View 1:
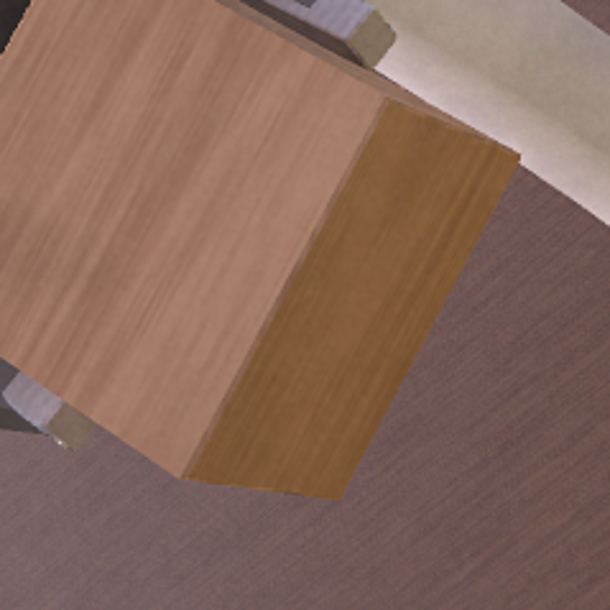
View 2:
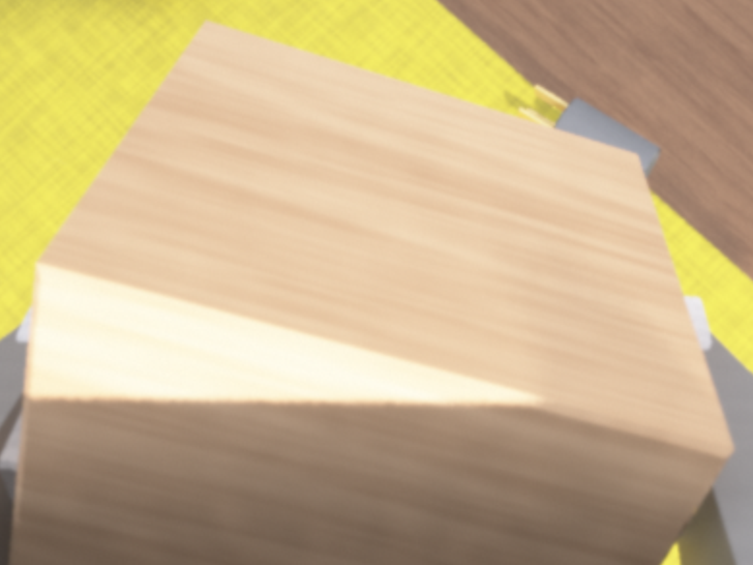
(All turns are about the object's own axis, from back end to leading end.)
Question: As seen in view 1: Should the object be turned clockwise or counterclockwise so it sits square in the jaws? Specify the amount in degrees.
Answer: clockwise, 17°
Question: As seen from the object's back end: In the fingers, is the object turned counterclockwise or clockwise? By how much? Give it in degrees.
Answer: clockwise, 17°
